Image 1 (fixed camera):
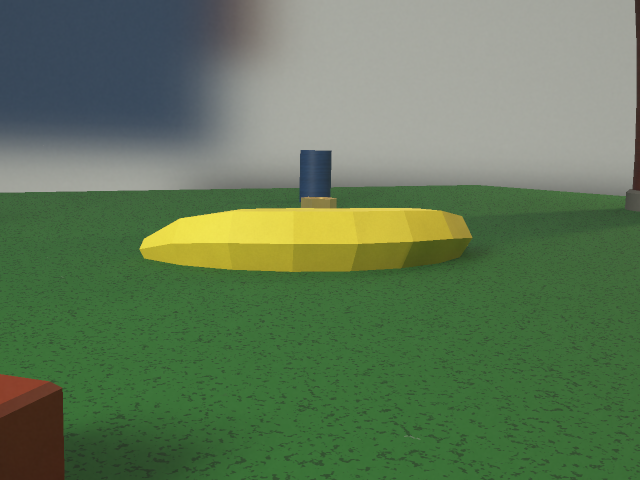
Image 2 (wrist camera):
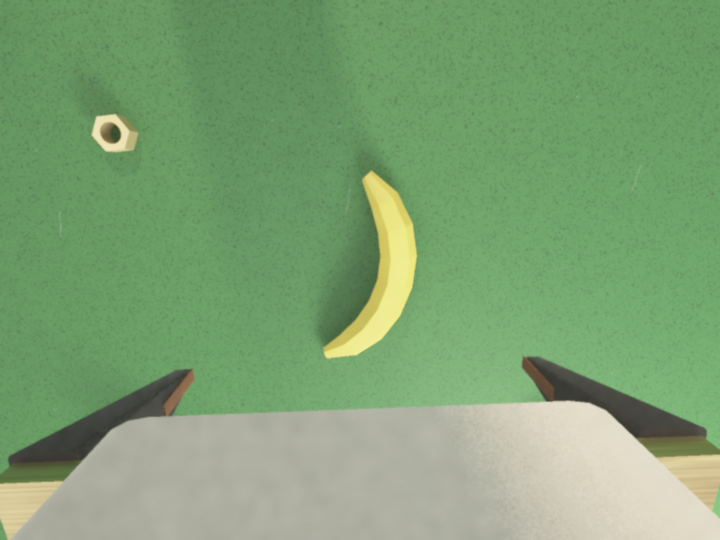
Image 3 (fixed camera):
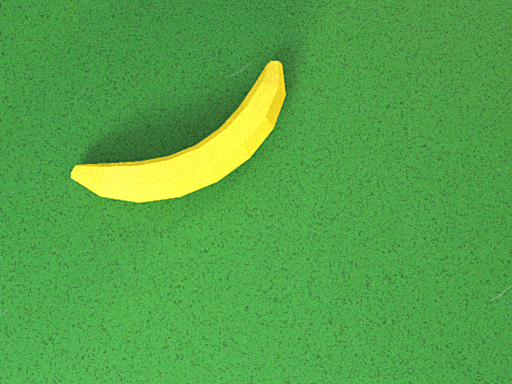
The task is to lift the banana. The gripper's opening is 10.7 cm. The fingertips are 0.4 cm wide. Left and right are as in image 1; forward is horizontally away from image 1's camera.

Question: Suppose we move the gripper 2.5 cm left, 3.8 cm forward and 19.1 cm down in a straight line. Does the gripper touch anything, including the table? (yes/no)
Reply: no
